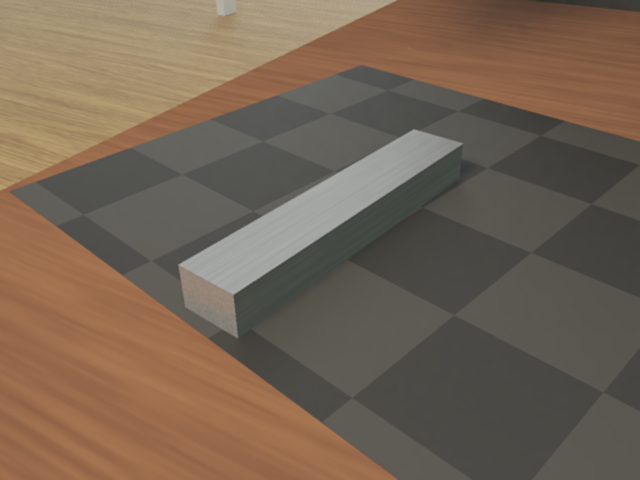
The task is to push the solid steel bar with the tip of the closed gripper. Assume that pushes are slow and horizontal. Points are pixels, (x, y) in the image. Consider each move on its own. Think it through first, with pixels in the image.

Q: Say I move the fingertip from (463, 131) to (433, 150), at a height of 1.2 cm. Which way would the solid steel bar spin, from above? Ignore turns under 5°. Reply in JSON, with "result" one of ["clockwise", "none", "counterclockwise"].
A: Center of mass: (342, 214)
The line of the push goes through the center of mass.
That leaves almost no lever to turn it.
Answer: {"result": "none"}

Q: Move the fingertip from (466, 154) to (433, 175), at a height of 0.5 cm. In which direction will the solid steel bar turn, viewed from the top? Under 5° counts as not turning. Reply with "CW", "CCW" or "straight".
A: Center of mass: (342, 214)
Looking along the push, its line passes 0.4 cm left of the center of mass.
That leaves almost no lever to turn it.
Answer: straight

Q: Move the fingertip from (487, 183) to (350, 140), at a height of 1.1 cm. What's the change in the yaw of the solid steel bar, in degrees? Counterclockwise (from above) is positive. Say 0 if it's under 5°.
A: Center of mass: (342, 214)
Looking along the push, its line passes 5.8 cm right of the center of mass.
Pushing on the right turns it counterclockwise.
Answer: 37

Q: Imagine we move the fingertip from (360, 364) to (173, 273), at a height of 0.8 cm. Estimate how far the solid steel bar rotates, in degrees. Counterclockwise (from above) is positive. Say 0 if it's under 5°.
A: Center of mass: (342, 214)
Looking along the push, its line passes 6.8 cm left of the center of mass.
Pushing on the left turns it clockwise.
Answer: -28

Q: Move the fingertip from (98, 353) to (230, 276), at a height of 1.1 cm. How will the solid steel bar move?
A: Center of mass: (342, 214)
The line of the push goes through the center of mass.
That leaves almost no lever to turn it.
Answer: It slides along with almost no turn.

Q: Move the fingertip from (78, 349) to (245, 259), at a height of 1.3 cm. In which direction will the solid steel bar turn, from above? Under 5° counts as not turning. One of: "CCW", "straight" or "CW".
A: Center of mass: (342, 214)
Looking along the push, its line passes 0.1 cm right of the center of mass.
That leaves almost no lever to turn it.
Answer: straight

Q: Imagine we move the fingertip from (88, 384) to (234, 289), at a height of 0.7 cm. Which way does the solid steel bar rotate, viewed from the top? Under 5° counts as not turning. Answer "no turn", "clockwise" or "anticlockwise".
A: Center of mass: (342, 214)
The line of the push goes through the center of mass.
That leaves almost no lever to turn it.
Answer: no turn
